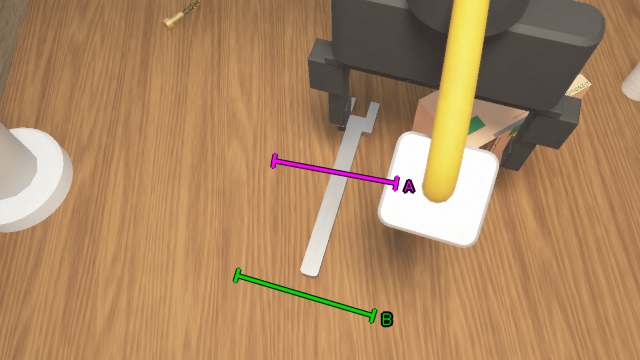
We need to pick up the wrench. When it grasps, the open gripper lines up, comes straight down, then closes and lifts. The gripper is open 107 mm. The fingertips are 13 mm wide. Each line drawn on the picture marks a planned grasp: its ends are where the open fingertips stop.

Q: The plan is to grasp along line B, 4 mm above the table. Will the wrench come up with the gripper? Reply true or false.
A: false
